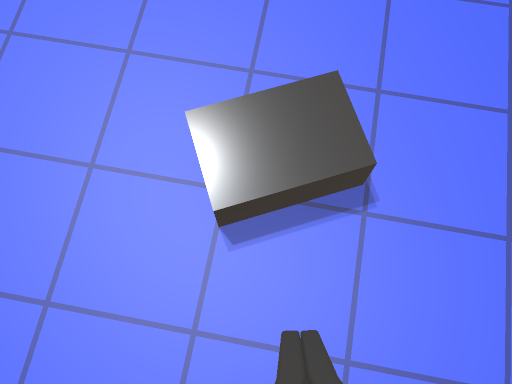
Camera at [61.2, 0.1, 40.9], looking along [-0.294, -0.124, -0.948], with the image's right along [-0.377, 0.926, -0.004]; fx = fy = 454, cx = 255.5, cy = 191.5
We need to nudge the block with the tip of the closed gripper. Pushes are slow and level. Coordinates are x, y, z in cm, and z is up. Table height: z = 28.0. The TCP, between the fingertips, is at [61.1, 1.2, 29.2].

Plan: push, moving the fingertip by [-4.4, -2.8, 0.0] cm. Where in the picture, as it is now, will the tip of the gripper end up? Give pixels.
[259, 163]

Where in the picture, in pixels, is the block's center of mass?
[277, 149]

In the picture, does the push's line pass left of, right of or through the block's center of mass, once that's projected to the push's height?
Left of it

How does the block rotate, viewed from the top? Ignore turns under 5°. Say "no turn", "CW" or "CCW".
CW

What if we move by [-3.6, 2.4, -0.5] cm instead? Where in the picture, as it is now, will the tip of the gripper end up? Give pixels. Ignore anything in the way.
[428, 262]
